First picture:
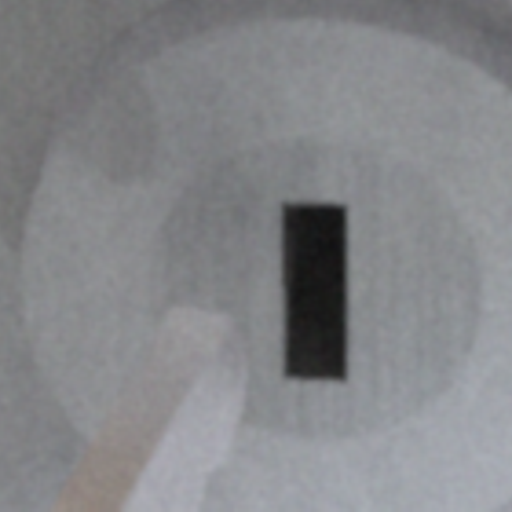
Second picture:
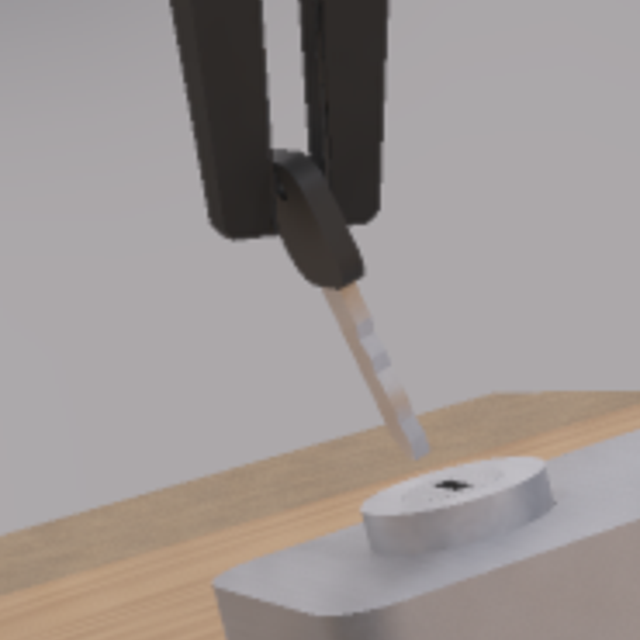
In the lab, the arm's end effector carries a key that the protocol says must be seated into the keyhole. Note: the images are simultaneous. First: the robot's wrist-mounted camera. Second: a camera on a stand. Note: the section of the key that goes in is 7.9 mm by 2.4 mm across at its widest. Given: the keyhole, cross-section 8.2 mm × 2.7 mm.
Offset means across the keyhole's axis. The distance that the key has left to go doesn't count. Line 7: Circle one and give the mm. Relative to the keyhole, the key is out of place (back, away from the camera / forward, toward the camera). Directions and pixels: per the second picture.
Forward, toward the camera, 1.8 mm
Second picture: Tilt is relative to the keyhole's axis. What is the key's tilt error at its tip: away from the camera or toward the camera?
The tip is off by 4° away from the camera.
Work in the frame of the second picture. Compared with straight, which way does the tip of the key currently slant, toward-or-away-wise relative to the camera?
Away from the camera
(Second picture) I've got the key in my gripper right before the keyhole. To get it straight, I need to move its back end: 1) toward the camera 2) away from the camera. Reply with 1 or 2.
2
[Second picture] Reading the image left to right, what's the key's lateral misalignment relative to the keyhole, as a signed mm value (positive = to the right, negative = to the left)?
-3.2 mm
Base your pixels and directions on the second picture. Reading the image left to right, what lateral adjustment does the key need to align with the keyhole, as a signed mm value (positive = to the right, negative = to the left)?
+3.2 mm
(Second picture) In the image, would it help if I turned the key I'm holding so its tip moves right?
No
